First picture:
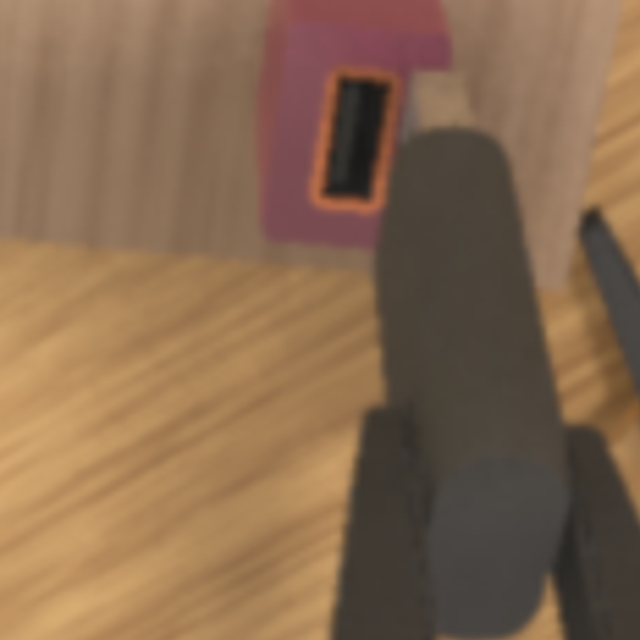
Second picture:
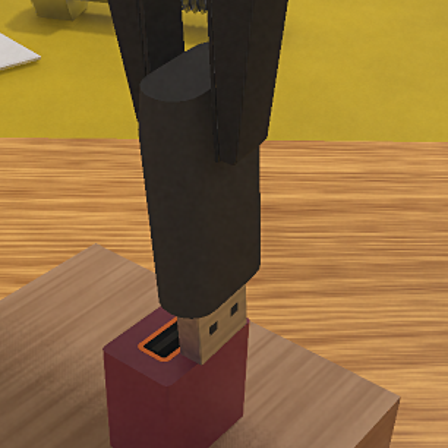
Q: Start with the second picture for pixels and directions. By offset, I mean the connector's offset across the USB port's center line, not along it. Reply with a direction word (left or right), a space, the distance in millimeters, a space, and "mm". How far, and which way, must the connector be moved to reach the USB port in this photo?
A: left 5.9 mm

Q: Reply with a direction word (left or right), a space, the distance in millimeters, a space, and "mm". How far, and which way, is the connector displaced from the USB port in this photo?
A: right 5.9 mm

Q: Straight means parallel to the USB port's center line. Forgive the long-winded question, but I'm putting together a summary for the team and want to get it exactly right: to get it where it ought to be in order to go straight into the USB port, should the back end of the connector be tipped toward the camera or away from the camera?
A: Away

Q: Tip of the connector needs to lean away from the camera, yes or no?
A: No

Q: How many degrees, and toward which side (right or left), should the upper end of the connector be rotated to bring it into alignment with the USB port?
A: 4° to the right

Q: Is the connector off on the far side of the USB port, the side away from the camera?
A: No

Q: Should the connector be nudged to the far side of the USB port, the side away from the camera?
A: Yes
